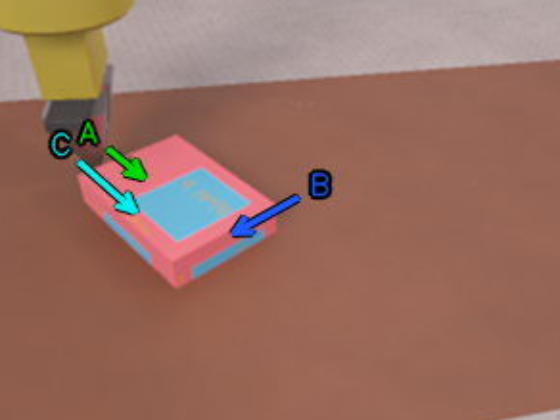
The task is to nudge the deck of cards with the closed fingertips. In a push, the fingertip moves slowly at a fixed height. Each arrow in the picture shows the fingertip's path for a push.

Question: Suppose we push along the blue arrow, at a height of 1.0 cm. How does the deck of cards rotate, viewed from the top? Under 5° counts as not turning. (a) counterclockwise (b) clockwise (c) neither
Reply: b
